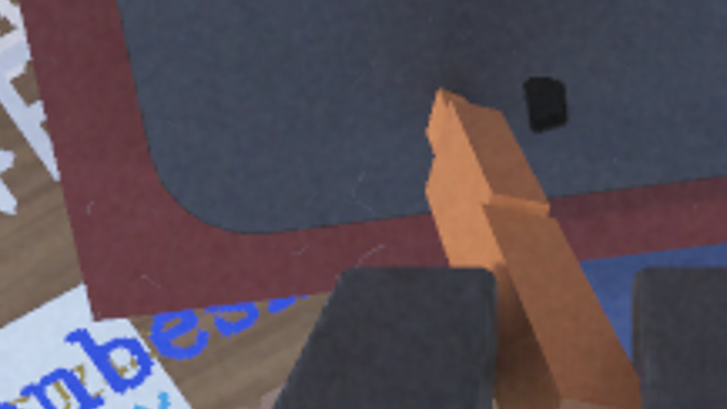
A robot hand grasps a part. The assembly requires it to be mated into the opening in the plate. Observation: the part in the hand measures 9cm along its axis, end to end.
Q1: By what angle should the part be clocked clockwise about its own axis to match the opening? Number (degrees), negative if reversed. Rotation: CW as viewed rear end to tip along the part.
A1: -23

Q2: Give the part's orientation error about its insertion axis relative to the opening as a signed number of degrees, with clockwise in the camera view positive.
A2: 23°

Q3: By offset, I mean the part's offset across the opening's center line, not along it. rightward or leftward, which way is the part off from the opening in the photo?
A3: leftward

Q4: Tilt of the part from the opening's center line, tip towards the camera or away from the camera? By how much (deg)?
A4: 1° away

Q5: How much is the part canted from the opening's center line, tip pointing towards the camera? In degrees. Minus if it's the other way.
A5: -1

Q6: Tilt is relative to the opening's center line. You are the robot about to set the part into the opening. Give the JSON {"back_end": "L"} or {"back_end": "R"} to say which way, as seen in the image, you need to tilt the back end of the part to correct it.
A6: {"back_end": "L"}

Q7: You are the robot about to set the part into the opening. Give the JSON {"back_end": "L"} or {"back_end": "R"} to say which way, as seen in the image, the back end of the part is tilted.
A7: {"back_end": "R"}

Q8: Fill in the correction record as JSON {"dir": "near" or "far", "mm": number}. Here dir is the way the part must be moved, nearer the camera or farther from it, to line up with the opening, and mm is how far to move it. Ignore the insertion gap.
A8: {"dir": "near", "mm": 0.7}

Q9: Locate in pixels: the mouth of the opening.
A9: [546, 104]

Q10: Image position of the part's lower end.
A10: [446, 114]

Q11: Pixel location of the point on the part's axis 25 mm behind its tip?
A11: [475, 180]

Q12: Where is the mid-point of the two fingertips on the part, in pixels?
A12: [564, 323]

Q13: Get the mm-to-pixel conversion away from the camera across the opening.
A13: 7.9

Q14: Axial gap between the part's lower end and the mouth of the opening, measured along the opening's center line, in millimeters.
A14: 0.5 mm

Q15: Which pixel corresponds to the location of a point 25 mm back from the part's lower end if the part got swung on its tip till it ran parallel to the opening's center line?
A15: [443, 186]

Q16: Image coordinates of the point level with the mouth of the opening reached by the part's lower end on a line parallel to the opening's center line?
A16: [446, 113]
